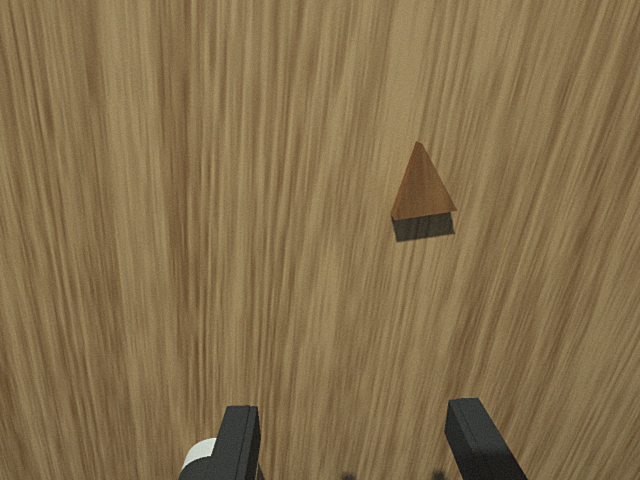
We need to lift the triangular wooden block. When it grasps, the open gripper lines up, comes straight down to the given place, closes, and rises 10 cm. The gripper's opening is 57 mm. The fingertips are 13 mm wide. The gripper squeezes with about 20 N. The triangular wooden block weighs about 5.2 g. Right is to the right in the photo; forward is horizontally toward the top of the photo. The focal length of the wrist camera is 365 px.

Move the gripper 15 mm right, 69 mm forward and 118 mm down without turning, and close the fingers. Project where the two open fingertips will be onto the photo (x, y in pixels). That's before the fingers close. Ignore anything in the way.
(309, 144) and (414, 141)

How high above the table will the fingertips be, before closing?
3 mm

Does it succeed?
No.
